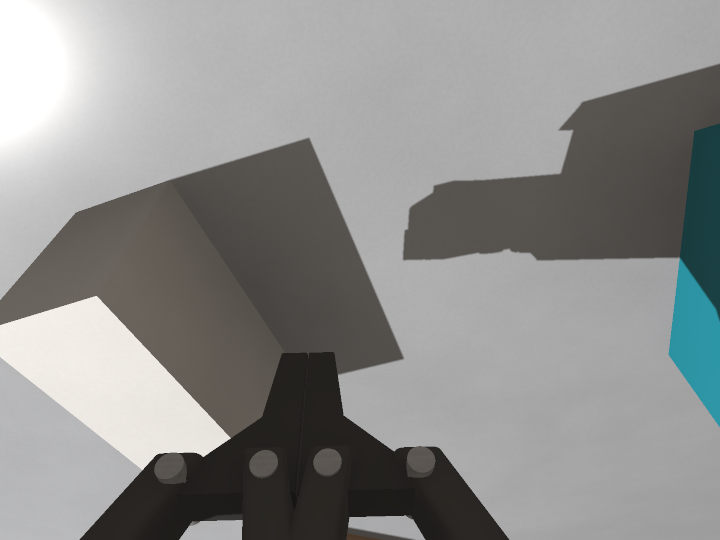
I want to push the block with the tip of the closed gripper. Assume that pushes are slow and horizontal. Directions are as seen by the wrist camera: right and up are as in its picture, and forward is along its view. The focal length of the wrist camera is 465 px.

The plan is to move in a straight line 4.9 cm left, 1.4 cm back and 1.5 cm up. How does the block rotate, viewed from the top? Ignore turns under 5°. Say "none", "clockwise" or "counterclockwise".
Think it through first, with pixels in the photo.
The push goes from [309, 367] to [35, 300].
In the photo, it goes mostly left.
The center of mass is at [186, 361]. Projected to the push's height, it's at [170, 407].
The push's line passes above the center of mass.
Pushing left, above the center of mass, turns it counterclockwise.
Answer: counterclockwise

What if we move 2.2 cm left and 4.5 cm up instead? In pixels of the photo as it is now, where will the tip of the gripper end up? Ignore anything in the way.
[206, 159]

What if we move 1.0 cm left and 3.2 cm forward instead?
[285, 343]
